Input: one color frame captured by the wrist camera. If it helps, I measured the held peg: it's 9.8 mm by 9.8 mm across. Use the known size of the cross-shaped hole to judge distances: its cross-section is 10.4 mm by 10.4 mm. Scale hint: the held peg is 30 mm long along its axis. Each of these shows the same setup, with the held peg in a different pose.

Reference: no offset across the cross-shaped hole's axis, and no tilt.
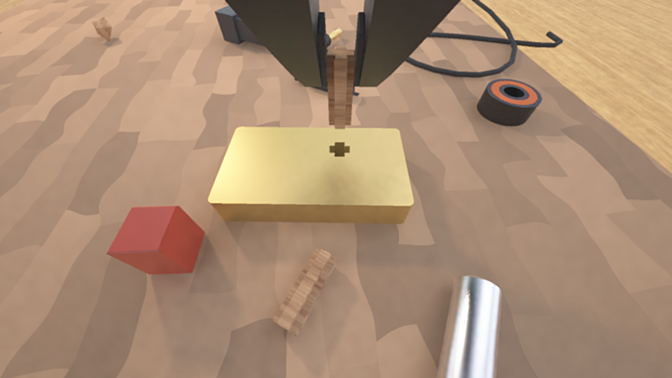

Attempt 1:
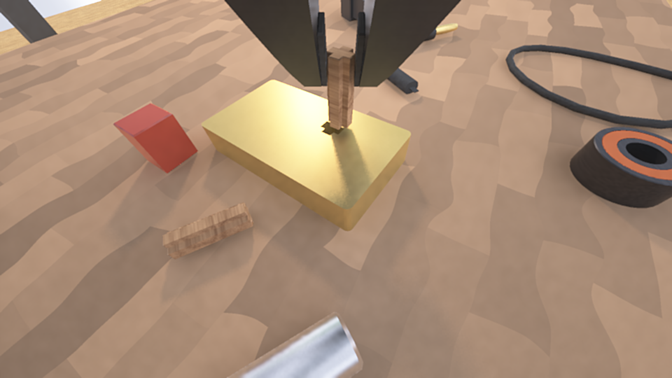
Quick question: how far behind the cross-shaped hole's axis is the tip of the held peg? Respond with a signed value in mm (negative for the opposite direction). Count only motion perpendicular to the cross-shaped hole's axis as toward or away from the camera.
0
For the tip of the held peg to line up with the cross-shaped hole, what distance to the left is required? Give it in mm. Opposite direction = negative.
4
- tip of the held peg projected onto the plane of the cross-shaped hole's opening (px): x=340, y=127

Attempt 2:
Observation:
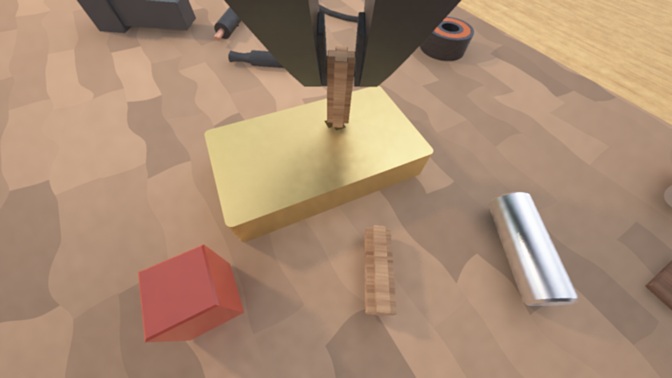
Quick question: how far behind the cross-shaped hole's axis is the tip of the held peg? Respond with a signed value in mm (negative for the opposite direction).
-1
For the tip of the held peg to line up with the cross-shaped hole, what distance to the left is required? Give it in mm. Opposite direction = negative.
1
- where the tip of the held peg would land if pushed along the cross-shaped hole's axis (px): x=337, y=123

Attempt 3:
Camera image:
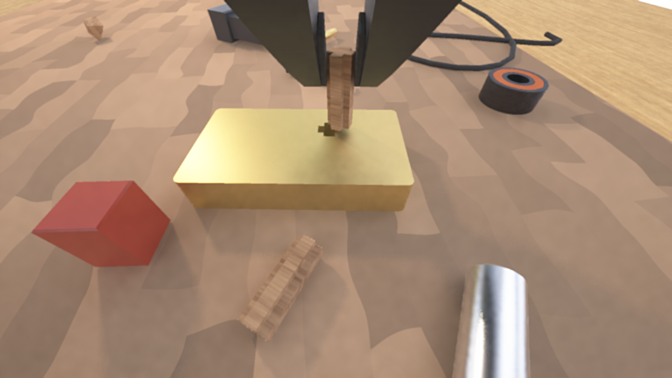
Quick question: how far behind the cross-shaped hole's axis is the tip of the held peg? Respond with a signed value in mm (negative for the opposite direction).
0
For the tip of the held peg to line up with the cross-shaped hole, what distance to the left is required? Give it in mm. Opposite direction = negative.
5
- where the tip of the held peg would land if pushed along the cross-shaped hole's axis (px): x=339, y=128

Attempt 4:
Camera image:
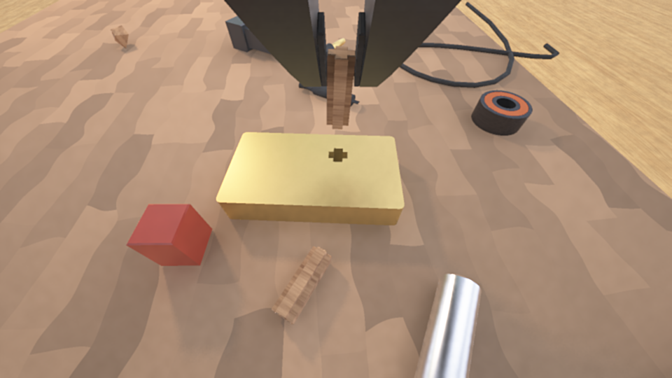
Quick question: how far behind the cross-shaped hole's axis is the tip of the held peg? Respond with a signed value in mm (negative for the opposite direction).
-5
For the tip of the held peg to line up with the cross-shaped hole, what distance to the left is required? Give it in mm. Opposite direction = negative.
0
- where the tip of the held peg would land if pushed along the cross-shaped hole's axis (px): x=337, y=161

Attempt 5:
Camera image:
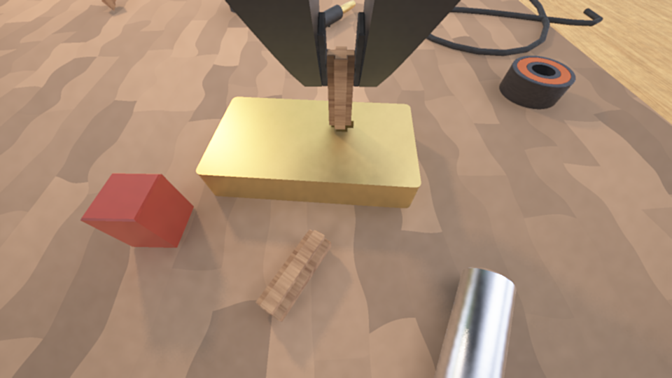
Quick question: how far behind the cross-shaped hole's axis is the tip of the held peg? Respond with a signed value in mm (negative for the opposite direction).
-1
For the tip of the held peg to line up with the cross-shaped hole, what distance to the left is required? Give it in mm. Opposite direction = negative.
-1
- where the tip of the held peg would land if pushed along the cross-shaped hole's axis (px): x=339, y=125
